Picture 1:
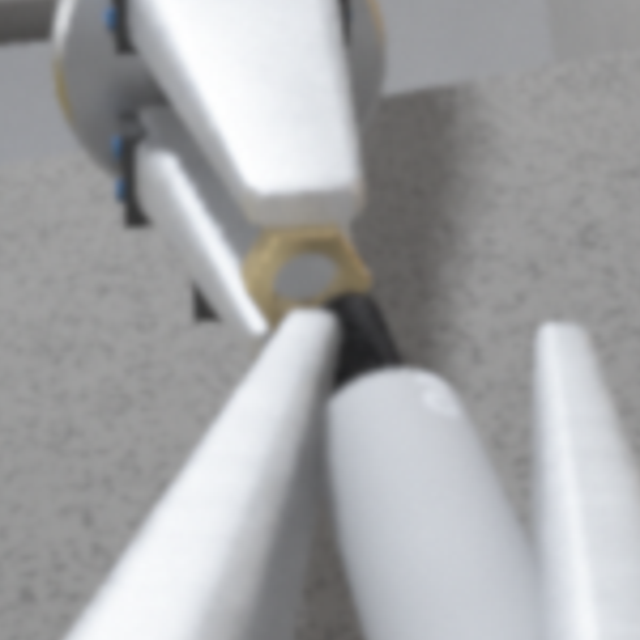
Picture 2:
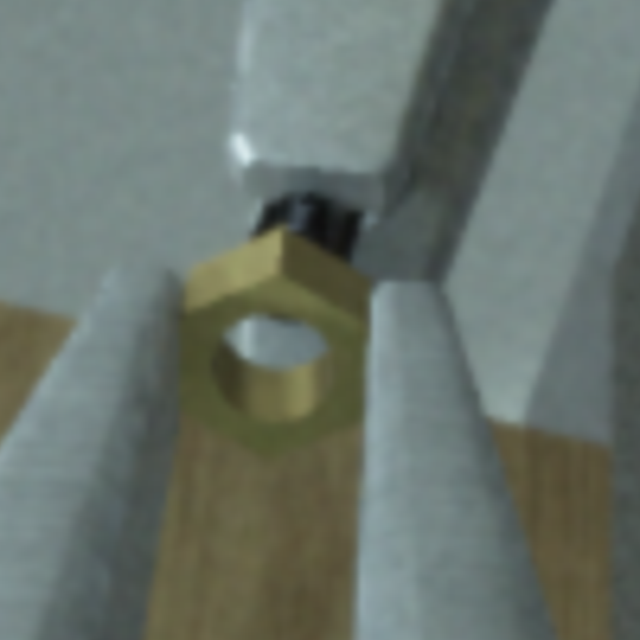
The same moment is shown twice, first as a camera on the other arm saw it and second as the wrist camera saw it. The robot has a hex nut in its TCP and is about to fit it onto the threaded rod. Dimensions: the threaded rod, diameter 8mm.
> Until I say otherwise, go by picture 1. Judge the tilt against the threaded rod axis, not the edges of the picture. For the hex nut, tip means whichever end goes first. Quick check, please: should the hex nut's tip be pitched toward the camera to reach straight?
No
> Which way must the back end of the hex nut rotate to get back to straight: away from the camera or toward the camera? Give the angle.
Toward the camera, 7°
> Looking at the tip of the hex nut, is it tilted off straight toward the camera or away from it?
Toward
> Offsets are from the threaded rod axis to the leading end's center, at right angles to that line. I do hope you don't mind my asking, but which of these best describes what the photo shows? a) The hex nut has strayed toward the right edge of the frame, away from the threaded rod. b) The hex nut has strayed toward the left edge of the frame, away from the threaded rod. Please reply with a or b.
b
